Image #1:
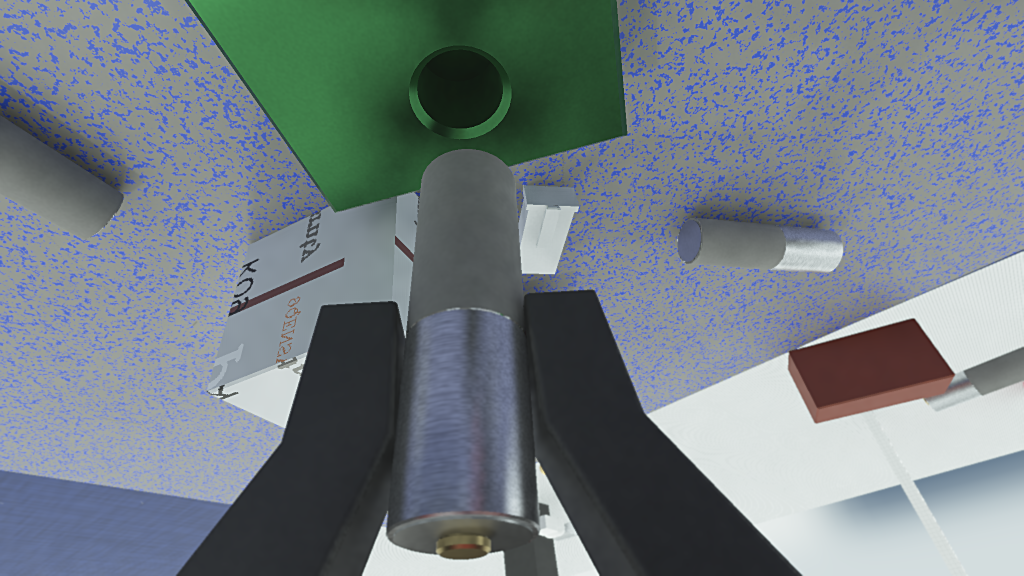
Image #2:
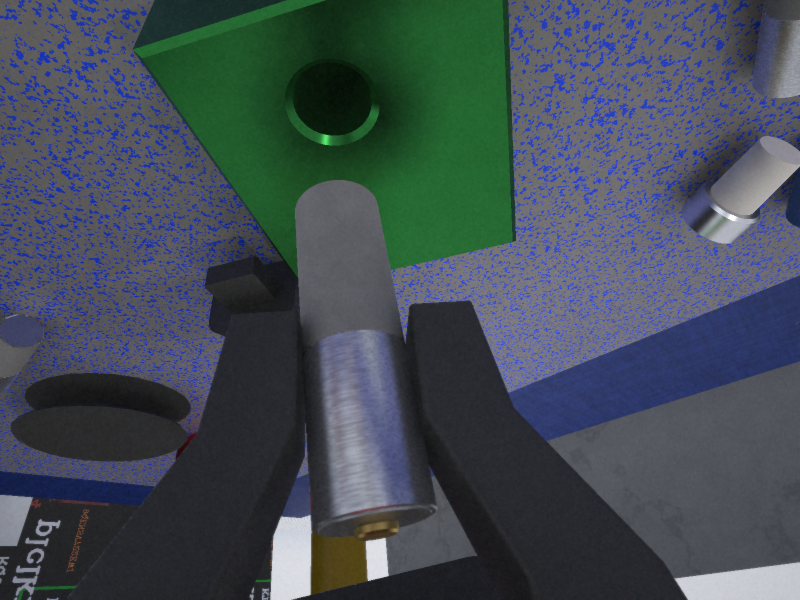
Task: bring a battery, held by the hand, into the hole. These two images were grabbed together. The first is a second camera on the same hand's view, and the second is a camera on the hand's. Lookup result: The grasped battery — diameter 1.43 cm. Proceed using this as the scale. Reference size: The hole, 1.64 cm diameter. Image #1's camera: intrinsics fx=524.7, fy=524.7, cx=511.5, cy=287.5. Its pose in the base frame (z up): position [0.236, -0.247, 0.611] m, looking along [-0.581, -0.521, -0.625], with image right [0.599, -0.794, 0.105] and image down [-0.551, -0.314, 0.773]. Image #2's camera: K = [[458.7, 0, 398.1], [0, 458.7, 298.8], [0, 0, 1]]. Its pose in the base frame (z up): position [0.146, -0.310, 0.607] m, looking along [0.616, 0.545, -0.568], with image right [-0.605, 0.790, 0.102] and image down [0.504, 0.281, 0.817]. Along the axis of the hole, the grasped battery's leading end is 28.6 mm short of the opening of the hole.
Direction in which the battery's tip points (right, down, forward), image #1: [-0.04, -0.77, 0.63]
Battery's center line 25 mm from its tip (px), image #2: [352, 333]
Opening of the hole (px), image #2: [332, 105]
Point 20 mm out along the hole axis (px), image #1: [466, 161]
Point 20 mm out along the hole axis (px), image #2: [335, 169]
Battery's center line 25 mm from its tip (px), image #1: [466, 319]

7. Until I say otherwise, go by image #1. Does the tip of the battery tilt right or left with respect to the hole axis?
Right

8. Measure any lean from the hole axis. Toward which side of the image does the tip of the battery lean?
Right
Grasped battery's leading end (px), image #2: [337, 210]
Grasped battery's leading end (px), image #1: [468, 186]
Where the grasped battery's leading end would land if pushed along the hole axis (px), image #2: [333, 114]
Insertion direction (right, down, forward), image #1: [-0.10, -0.77, 0.63]

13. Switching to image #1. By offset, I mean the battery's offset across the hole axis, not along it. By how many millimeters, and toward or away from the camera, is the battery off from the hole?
2 mm toward the camera.

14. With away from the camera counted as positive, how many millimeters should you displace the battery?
2 mm
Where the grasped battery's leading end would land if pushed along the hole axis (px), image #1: [460, 86]
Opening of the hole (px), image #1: [460, 95]
